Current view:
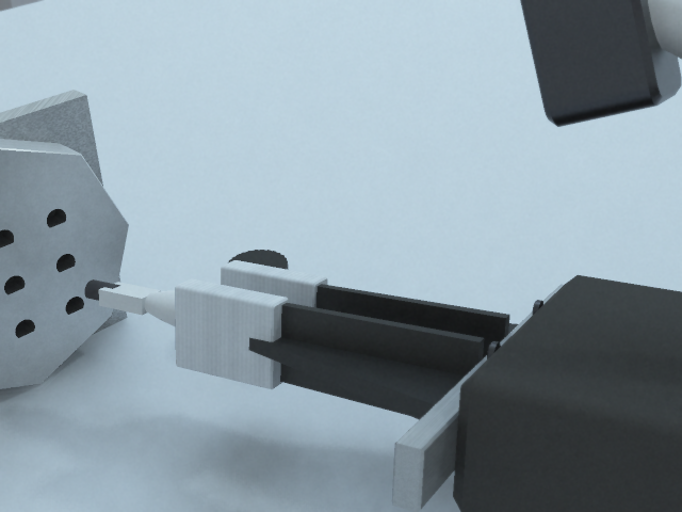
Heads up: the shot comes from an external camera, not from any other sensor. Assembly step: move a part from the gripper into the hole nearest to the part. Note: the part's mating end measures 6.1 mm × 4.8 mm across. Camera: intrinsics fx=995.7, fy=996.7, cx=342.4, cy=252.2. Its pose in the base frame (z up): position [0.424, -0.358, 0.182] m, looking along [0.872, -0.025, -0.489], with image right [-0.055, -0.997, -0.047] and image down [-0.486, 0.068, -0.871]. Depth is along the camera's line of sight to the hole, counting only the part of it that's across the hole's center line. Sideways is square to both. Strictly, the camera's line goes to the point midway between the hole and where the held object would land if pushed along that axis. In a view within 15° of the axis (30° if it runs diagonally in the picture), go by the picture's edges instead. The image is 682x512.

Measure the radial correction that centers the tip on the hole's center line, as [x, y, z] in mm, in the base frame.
[1.0, -1.1, 2.1]
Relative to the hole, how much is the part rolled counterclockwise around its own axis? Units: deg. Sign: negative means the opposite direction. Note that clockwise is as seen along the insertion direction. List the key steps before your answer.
Across its tip, its midline runs from [91, 281] to [91, 297]
Matched to the hole, that would run from [89, 282] to [92, 296]
So it's rolled about 14° clockwise
Answer: -14
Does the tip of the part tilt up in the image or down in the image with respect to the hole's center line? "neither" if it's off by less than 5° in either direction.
Down
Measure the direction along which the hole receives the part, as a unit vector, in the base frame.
[0.75, 0.66, 0.00]
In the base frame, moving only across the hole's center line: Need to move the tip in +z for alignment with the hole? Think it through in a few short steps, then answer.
Move down in the image ≈ -2.5 mm, along [-0.52, 0.59, -0.62]
Move away from the camera ≈ -0.8 mm, along [0.41, -0.47, -0.78]
z: -2.5 × -0.62 + -0.8 × -0.78 = 2.2 mm
Answer: Yes
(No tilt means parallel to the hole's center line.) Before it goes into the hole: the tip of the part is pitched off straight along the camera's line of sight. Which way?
Toward the lens
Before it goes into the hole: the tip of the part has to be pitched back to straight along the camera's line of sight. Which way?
Away from the lens
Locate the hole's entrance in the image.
[65, 263]
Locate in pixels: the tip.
[91, 289]
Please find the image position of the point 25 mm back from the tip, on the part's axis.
[160, 304]
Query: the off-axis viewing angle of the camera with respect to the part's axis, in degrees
51°
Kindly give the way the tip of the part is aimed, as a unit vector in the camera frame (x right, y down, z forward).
[-0.89, -0.15, 0.43]
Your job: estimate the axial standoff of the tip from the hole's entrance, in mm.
15.9 mm
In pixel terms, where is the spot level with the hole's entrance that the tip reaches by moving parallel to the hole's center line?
[63, 271]
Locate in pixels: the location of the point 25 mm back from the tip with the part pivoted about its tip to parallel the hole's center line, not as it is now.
[140, 321]
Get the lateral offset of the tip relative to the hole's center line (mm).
2.6 mm
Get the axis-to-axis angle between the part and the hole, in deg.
19°
